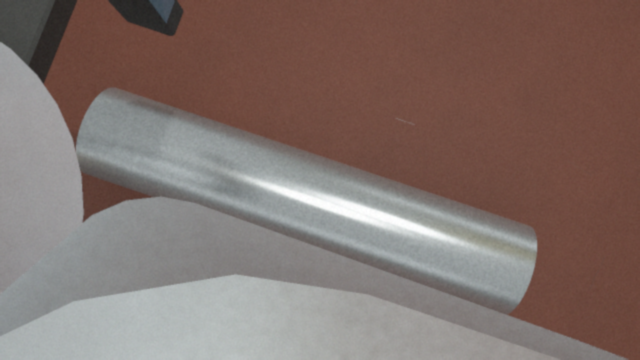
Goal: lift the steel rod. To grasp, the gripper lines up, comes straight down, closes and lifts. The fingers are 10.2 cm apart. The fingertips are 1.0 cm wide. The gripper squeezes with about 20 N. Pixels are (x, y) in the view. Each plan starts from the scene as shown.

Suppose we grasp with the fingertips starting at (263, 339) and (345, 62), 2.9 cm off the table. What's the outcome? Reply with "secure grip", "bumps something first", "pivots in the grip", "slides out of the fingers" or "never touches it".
slides out of the fingers

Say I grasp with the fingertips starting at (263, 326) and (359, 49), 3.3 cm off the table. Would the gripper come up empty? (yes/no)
yes
